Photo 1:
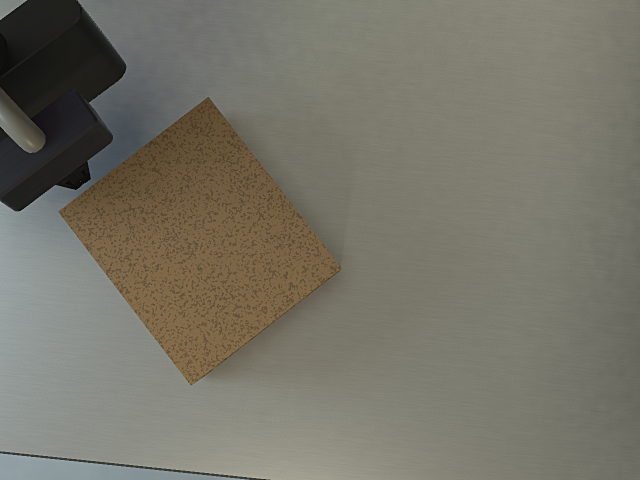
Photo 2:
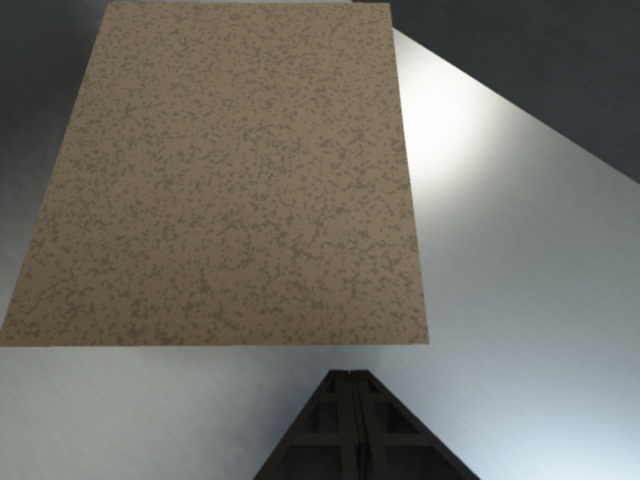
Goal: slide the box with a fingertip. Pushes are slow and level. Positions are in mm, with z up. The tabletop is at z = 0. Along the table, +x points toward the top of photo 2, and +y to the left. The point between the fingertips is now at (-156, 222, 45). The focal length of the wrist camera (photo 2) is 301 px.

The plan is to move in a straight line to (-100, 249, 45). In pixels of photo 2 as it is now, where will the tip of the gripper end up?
(274, 229)

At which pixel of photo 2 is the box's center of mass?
(252, 181)

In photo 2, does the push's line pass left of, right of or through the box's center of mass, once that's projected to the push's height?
Through it

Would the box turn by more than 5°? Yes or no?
No

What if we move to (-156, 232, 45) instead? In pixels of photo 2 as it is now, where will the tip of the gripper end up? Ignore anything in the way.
(319, 388)
